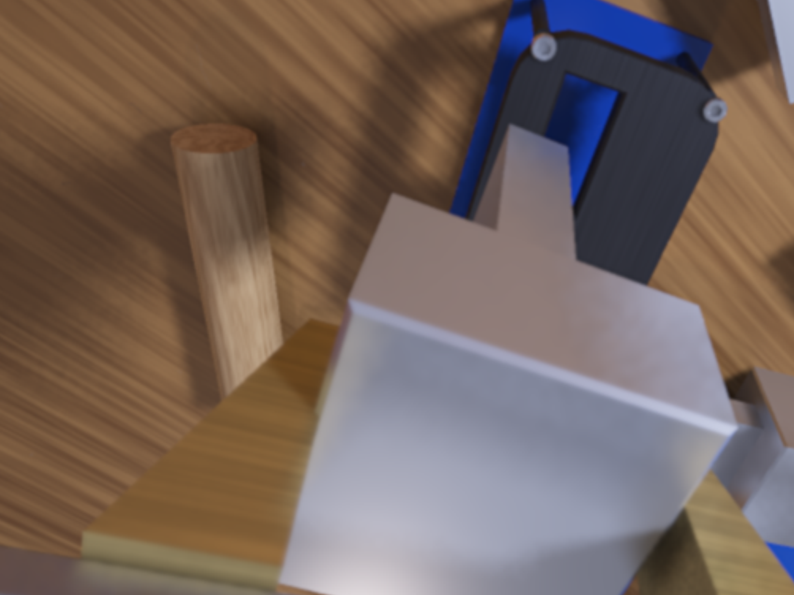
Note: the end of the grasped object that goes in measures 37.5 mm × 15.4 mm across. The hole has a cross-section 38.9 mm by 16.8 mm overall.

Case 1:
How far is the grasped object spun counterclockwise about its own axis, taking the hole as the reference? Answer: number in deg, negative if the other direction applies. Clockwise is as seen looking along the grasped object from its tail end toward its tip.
-3
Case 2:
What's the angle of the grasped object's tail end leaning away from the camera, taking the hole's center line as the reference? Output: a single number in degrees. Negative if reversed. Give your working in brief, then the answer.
Tip at x=512, y=202
50 mm back along its center line: x=504, y=296
If it were straight, that would be at x=514, y=306
The difference has a component of 10.1 px closer to the camera
At about 4.1 px/mm, that's 10.1 / 4.1 = 2.5 mm
Its tail end leans asin(2.5 / 50) = 3° that way, so its tip points farther from the camera
Final answer: -3
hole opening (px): x=570, y=149
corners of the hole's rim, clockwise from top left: x=566, y=74, x=623, y=95, x=574, y=216, x=522, y=200
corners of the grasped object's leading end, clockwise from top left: x=509, y=123, x=567, y=147, x=514, y=271, x=461, y=252
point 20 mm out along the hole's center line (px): x=575, y=178
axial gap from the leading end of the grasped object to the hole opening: 29.5 mm
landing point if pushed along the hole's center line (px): x=511, y=157
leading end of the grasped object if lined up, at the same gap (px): x=578, y=193
